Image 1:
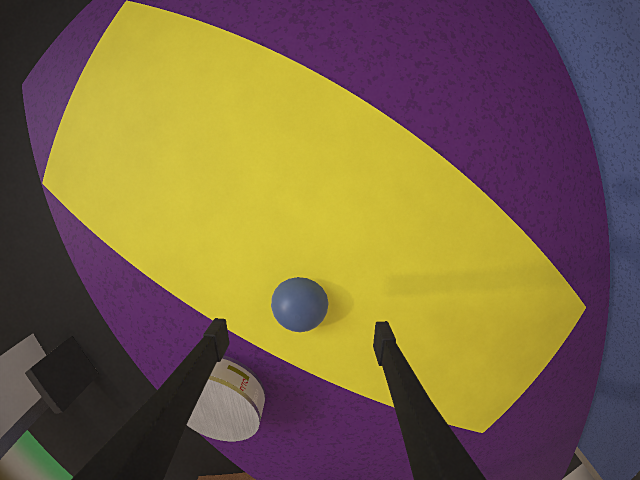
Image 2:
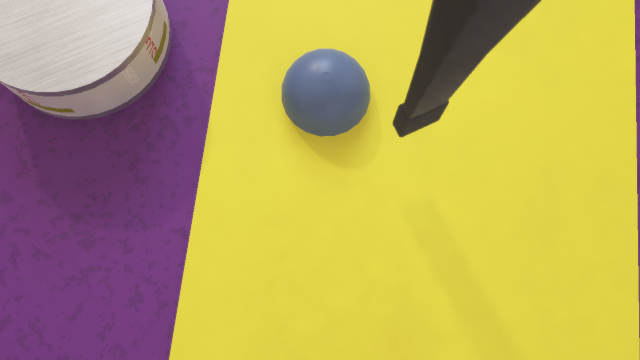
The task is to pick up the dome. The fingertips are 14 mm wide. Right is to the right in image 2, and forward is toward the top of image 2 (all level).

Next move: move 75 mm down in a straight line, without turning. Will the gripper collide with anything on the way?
Yes.
